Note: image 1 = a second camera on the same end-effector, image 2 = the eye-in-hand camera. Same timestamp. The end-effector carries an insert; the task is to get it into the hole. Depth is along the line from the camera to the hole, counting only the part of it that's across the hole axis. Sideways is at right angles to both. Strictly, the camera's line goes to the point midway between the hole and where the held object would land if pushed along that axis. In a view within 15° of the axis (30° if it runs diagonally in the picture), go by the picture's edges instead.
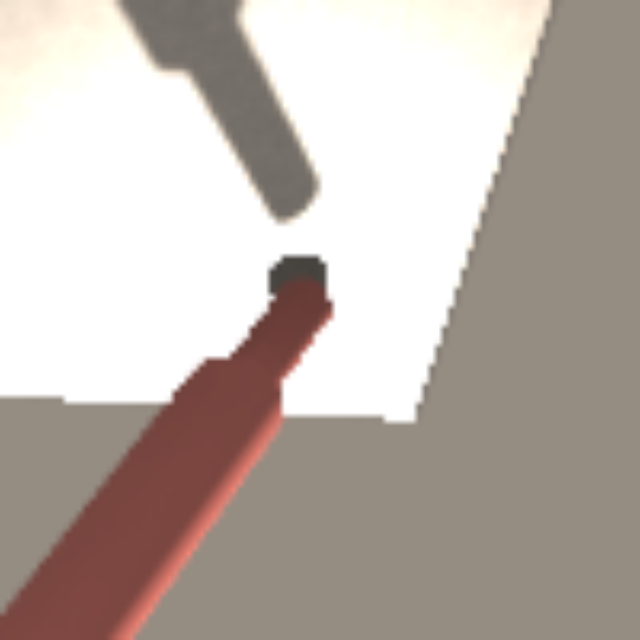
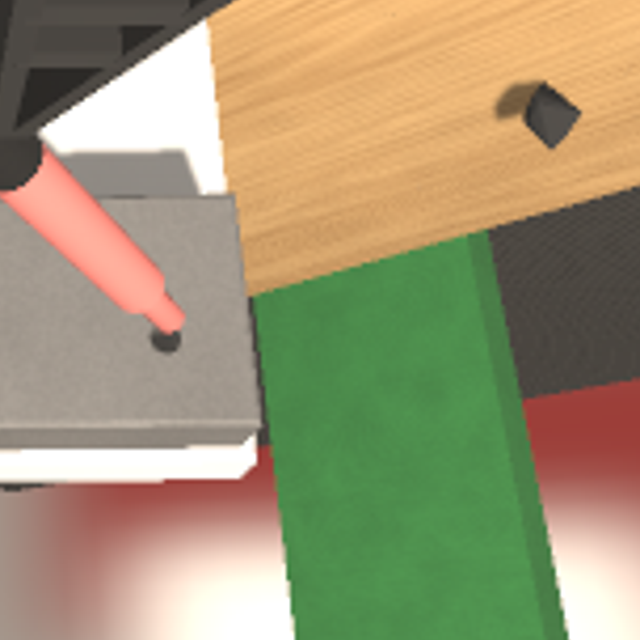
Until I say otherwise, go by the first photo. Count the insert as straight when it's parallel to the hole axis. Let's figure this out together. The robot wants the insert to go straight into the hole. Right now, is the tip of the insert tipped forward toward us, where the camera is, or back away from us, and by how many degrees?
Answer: Back away from us, 11 degrees.

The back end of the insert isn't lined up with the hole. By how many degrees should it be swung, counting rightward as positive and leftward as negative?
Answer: +23°

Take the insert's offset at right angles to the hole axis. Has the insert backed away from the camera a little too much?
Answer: No

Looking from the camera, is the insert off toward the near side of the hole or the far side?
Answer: Near side

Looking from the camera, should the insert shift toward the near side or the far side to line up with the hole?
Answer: Far side
